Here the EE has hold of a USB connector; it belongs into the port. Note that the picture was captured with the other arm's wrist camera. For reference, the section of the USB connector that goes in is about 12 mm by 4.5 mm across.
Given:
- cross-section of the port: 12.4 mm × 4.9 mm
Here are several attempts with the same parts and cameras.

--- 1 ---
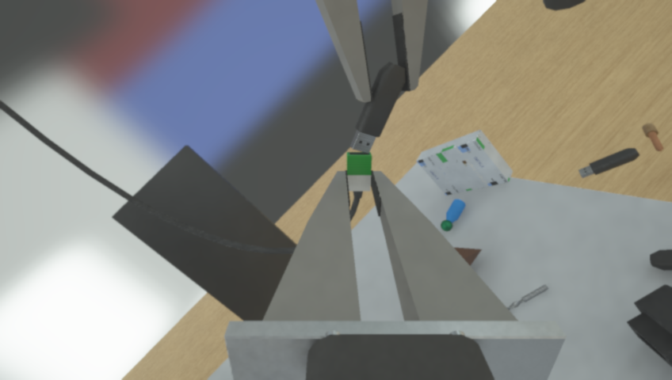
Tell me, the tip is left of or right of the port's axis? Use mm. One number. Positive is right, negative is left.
0
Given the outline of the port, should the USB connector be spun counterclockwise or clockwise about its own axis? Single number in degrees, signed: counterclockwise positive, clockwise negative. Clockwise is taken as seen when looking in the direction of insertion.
-17
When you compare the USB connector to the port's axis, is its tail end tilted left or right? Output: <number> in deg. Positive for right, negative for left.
21

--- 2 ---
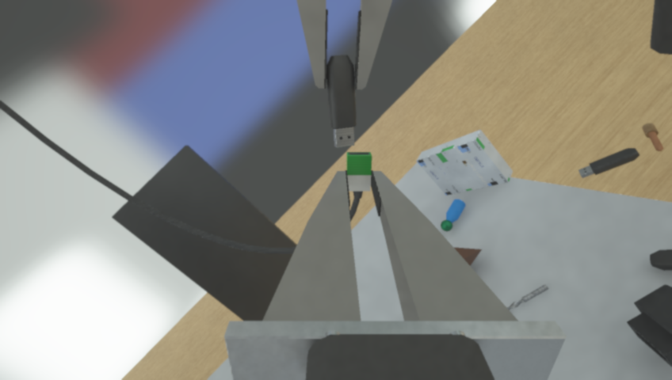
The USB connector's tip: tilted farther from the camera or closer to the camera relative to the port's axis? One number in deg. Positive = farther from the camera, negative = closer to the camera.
-4
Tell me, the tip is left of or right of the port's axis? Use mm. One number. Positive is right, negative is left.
-9
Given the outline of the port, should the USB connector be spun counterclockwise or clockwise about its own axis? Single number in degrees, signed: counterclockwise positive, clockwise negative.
-15
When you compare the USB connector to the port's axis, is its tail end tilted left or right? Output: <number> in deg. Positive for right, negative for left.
-4

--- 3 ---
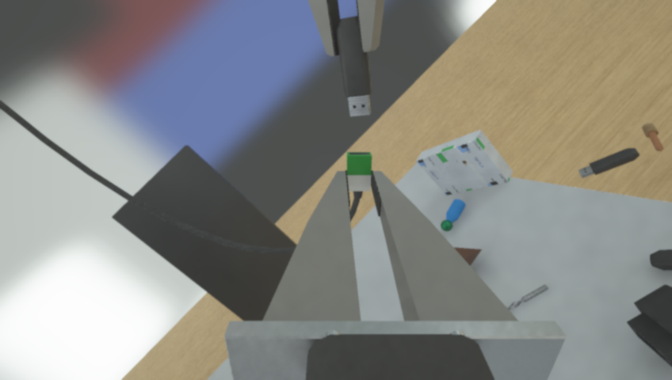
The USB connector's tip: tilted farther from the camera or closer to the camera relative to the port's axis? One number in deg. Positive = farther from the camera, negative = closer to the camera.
1
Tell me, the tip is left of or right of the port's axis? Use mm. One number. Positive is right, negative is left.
0
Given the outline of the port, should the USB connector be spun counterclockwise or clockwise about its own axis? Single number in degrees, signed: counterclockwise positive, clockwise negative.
15
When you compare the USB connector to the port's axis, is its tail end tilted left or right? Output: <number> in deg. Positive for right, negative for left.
-8

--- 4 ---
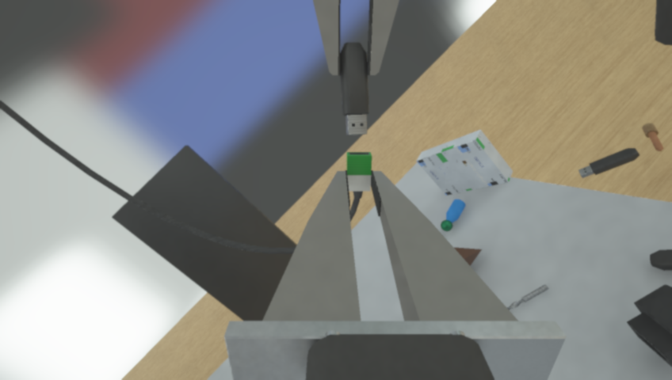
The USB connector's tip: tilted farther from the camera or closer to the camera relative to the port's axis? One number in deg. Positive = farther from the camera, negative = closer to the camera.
-16
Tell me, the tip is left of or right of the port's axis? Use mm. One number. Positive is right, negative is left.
-2
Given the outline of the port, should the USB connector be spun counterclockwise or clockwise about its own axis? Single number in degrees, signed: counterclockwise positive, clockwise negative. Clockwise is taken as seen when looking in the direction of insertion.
-15
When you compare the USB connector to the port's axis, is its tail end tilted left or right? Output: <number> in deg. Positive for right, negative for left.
-5

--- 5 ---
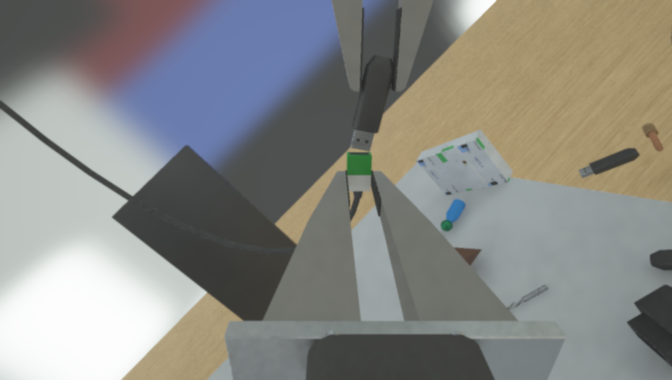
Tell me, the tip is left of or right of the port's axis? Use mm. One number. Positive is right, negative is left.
0
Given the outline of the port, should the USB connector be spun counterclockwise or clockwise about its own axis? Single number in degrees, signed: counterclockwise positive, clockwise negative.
0
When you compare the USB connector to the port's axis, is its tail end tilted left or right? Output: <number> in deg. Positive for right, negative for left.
12

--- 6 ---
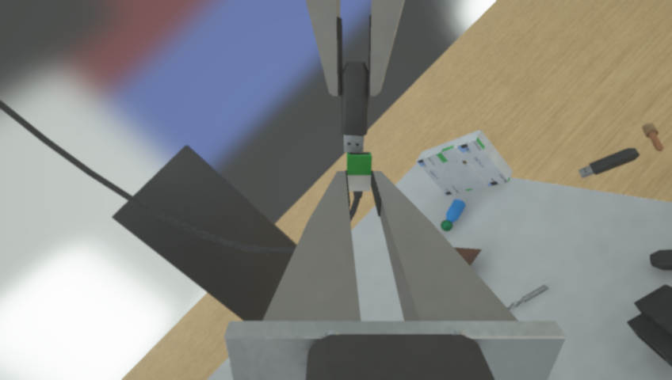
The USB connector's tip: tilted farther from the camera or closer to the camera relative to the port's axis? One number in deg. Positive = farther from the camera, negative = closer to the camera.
4
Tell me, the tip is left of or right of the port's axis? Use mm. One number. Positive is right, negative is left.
-4
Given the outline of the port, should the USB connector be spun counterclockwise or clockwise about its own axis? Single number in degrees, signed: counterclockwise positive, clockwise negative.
13
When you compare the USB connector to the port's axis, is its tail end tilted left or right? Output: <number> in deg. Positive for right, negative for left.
0

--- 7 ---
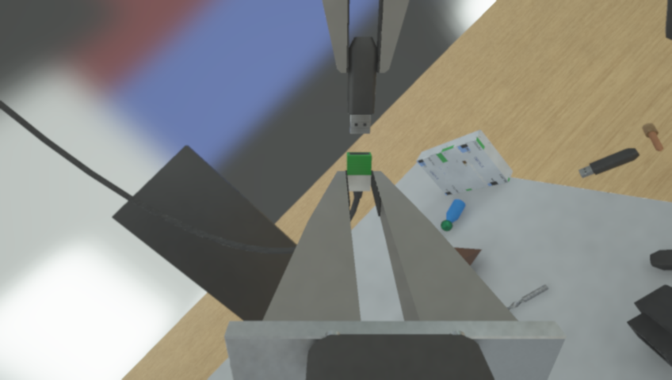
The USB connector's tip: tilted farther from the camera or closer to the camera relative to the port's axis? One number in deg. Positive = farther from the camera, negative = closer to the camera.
0
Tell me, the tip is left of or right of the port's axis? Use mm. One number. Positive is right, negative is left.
0
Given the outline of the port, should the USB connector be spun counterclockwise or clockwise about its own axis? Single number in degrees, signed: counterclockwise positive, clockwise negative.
0
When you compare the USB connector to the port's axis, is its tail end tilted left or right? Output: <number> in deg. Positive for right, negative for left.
0

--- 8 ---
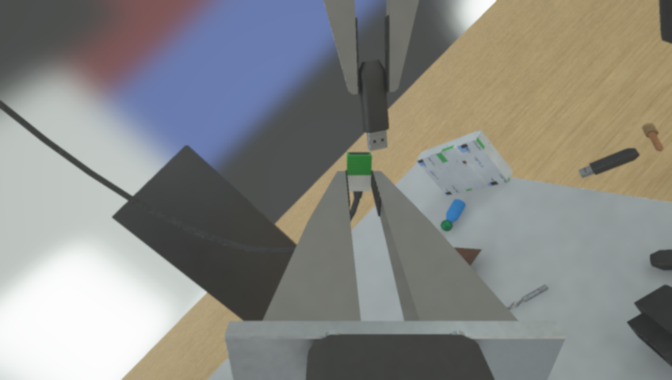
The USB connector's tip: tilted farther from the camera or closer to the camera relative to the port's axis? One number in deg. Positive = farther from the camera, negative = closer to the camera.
-2
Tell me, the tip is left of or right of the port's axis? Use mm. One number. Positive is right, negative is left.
12
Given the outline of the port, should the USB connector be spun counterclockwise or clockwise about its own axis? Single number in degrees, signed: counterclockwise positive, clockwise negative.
-17
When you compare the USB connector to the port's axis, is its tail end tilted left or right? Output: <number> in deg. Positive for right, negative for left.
-8
